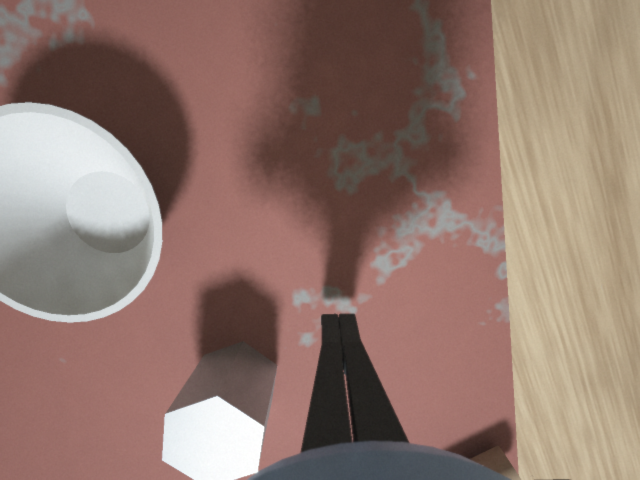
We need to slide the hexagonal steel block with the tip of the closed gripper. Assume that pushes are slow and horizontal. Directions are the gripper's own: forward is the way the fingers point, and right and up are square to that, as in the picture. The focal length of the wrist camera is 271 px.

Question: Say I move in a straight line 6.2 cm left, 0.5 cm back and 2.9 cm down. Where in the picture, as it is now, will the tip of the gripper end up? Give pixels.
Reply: [231, 369]

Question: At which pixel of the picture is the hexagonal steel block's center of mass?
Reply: [227, 406]

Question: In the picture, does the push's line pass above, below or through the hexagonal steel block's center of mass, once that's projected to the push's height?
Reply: Above it

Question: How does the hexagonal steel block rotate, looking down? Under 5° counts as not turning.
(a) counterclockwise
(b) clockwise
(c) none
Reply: a

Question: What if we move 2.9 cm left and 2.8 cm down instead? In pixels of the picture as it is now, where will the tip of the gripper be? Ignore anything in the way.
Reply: [289, 360]
